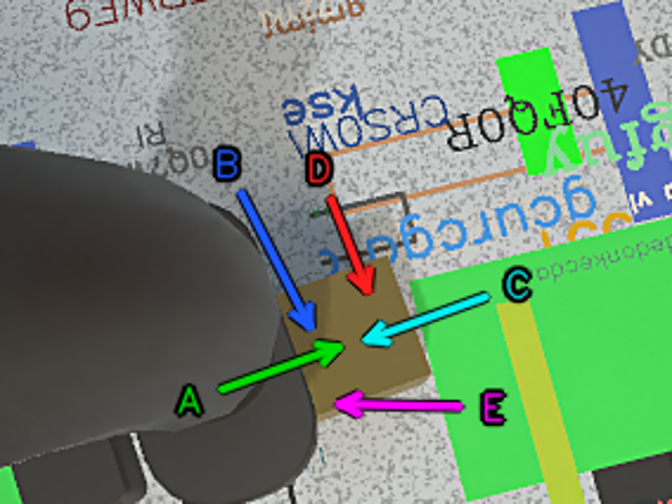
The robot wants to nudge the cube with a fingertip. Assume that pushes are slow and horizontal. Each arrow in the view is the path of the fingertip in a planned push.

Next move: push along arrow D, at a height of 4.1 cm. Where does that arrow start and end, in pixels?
From [331, 199] to [367, 290]

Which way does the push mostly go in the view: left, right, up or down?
down

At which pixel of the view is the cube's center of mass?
[349, 342]

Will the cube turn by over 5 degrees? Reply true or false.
true
